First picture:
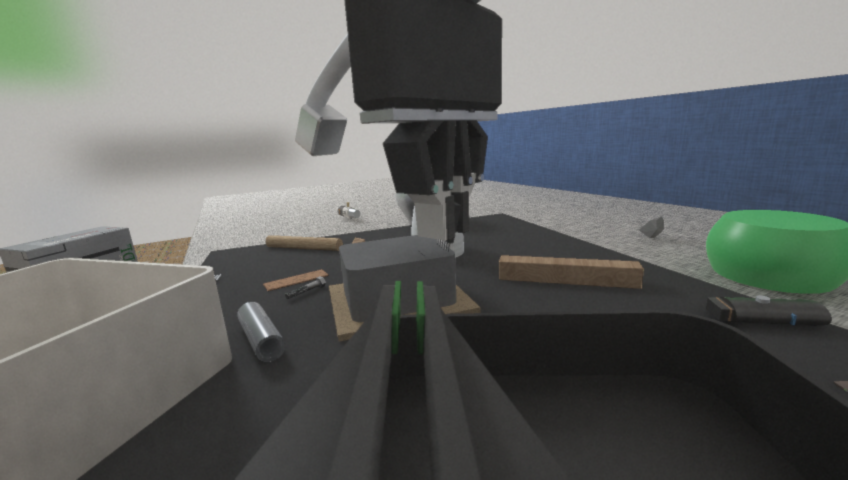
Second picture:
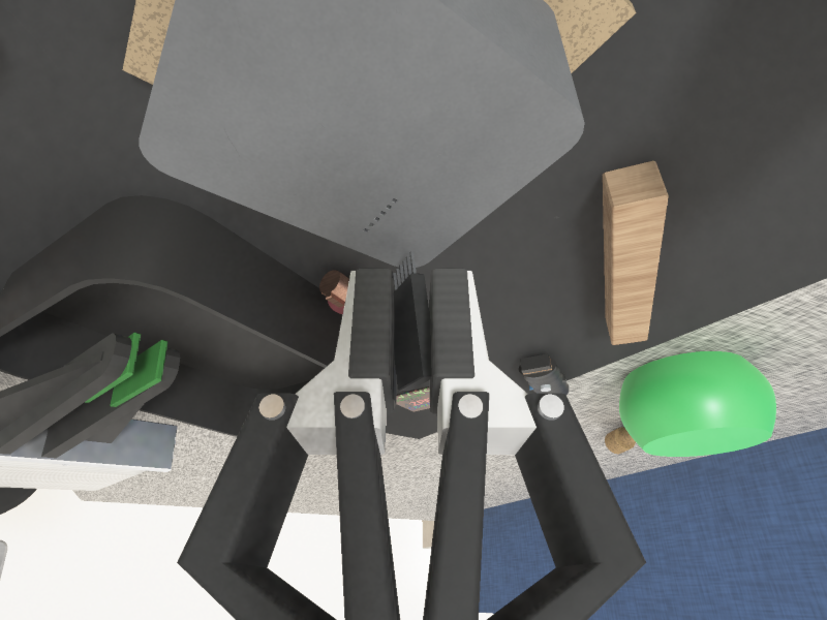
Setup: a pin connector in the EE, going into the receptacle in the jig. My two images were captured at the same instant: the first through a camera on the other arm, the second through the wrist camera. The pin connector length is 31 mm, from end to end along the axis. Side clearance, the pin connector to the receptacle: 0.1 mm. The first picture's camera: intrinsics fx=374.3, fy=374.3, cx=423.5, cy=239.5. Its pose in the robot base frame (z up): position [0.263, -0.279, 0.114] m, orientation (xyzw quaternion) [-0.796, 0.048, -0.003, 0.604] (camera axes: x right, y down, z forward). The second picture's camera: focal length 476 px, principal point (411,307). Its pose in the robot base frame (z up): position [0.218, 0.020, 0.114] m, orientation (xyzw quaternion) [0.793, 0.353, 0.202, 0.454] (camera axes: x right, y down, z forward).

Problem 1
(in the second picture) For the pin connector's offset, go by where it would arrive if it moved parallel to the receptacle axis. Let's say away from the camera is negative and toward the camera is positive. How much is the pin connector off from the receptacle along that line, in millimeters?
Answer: -13 mm
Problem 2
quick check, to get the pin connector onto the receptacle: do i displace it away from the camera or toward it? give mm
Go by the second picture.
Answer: toward the camera, 13 mm
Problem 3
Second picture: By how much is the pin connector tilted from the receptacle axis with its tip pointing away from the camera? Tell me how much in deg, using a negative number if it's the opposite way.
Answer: -11
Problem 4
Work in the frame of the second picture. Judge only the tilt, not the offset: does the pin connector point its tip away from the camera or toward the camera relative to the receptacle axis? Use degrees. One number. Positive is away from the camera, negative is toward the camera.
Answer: -11
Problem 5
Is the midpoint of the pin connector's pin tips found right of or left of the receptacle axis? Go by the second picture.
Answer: right
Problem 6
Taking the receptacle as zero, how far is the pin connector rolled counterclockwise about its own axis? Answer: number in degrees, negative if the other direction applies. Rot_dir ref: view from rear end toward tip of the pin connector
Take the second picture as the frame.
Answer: 14
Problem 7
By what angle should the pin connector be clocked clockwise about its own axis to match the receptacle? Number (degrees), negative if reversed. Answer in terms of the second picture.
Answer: 14
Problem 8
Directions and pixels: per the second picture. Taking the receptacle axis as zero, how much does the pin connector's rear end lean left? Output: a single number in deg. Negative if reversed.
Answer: -7
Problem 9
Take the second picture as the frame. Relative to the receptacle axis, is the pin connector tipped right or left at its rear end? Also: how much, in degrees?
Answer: right, 7 degrees
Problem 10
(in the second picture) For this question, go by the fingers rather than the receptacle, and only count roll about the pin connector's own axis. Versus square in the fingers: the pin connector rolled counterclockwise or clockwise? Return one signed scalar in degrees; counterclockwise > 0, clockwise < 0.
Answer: -22
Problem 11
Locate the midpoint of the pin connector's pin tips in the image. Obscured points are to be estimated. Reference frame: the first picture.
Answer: (442,248)
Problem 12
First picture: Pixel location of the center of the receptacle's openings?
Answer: (421,252)
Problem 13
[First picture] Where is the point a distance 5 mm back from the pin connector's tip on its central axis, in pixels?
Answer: (443,241)
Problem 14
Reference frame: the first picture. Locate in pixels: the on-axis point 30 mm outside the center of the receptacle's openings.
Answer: (418,208)
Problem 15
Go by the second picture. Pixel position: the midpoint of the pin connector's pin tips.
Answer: (402,263)
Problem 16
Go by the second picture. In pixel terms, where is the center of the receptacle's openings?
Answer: (379,216)
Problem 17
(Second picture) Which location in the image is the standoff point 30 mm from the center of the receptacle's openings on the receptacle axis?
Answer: (374,329)
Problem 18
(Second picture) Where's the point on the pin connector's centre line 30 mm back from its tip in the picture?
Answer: (416,378)
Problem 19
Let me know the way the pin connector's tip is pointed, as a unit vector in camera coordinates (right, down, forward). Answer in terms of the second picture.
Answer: [-0.11, -0.94, 0.33]
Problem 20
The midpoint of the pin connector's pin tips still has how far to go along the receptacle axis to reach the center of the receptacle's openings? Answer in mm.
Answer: 4 mm
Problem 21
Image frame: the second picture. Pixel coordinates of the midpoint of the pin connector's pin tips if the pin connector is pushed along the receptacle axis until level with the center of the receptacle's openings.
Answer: (402,251)
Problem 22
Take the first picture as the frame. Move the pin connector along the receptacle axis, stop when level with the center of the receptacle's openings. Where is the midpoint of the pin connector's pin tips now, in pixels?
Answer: (442,253)
